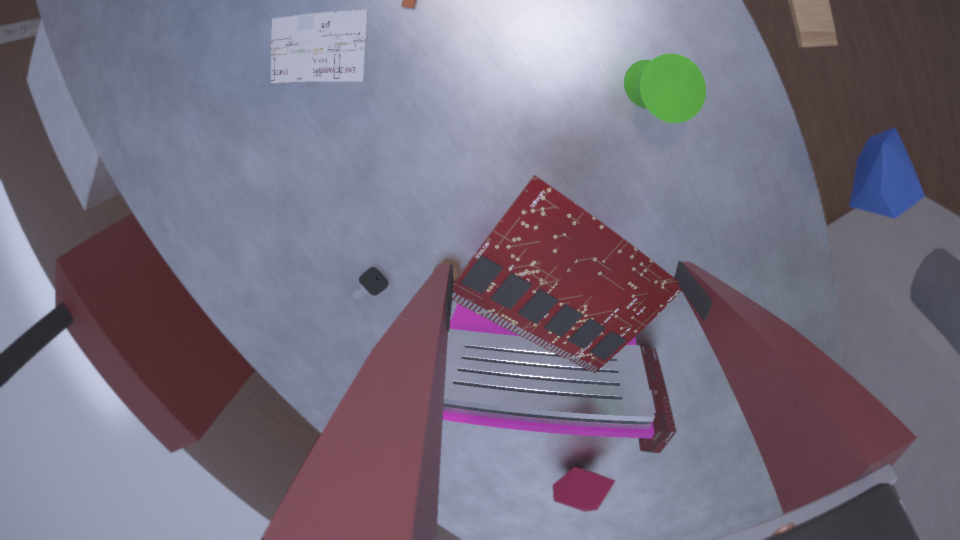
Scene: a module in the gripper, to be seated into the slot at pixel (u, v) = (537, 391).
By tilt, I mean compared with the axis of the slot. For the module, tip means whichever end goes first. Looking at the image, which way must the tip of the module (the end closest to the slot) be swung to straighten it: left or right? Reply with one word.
right

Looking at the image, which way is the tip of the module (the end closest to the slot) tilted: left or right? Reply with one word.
left

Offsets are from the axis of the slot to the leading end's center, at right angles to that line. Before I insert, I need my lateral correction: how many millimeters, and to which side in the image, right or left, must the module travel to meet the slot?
8 mm, right

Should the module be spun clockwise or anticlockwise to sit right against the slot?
clockwise

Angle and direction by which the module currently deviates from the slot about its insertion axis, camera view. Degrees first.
11° counterclockwise
